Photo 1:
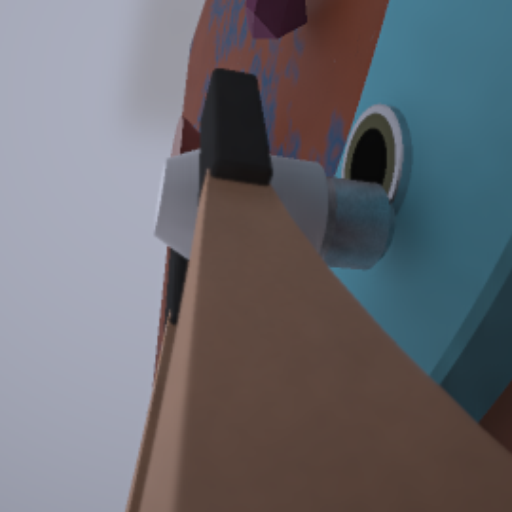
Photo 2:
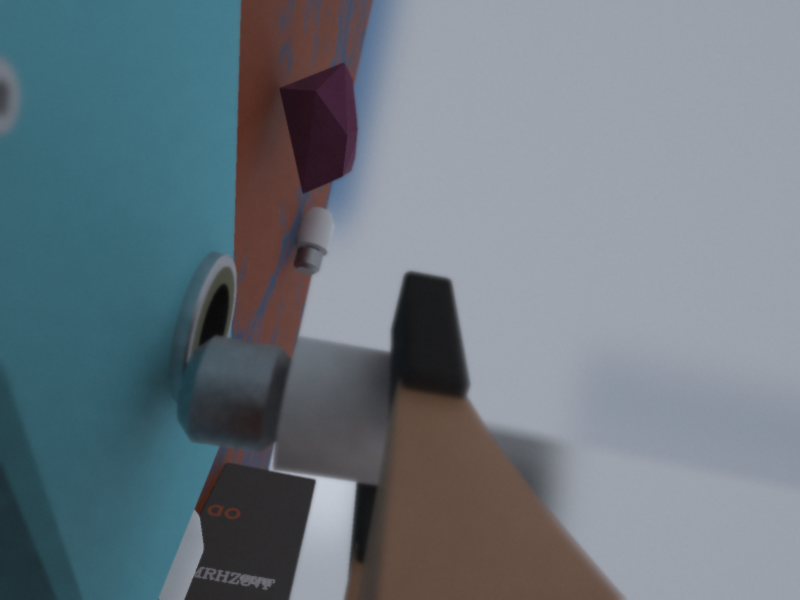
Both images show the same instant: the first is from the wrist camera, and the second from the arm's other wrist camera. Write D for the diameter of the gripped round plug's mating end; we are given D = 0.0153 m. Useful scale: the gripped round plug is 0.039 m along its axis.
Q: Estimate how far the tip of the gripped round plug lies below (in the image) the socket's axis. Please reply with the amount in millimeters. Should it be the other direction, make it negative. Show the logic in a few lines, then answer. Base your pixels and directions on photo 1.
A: Leading end at (380, 227), socket at (367, 167)
Gap along the axis ≈ 1.9 mm
Pushed straight in, it lands at (390, 228)
Its miss has a component of 58.1 px toward the bottom of the picture
Scale that way ≈ 5.33 px/mm
Offset = 58.1 / 5.33 = 10.9 mm
So: 10.9
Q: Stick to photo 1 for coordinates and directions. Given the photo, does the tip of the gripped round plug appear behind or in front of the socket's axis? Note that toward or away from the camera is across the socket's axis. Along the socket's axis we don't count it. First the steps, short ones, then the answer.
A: Photo 1: leading end at (380, 227), socket at (367, 167)
Photo 2: leading end at (189, 385), socket at (214, 329)
Let g be the gap along the axis, d the offset away from photo 1's camera, and s the offset downward in photo 1
s ≈ 10.9 mm
In photo 1 it looks -4.0 mm out along the axis: 0.89 g + 0.45 d - 0.03 s = -4.0
In photo 2 it looks 8.5 mm across the axis (down is positive): -0.96 d - 0.29 s = 8.5
Solving: g = 2.0 mm, d = -12.1 mm
So: In front
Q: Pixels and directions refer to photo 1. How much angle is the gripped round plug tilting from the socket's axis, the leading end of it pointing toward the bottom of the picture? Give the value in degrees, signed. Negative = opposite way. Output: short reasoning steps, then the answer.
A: Leading end at (380, 227)
30 mm back along its center line: (212, 205)
If it were straight, that would be at (213, 209)
The difference has a component of 2.9 px toward the top of the picture
At about 6.2 px/mm, that's 2.9 / 6.2 = 0.5 mm
Its rear end leans asin(0.5 / 30) = 1° that way, so its leading end points toward the bottom of the picture
So: 1
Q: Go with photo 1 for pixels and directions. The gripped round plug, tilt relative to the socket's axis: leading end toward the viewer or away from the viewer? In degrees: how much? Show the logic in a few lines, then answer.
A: If it were straight, the gripped round plug would be seen about 61° from end-on
It's seen about 63° from end-on
Its rear end leans 63 - 61 = 2° away from the viewer, so its leading end points toward the viewer
So: 2° toward
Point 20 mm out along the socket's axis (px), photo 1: (272, 153)
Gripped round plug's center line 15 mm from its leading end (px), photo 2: (294, 402)
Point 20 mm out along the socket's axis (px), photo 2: (330, 353)
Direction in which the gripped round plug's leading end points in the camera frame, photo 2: [-0.98, -0.18, -0.10]
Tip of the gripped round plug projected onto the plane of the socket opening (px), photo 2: (176, 382)
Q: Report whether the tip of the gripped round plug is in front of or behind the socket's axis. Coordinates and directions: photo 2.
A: In front
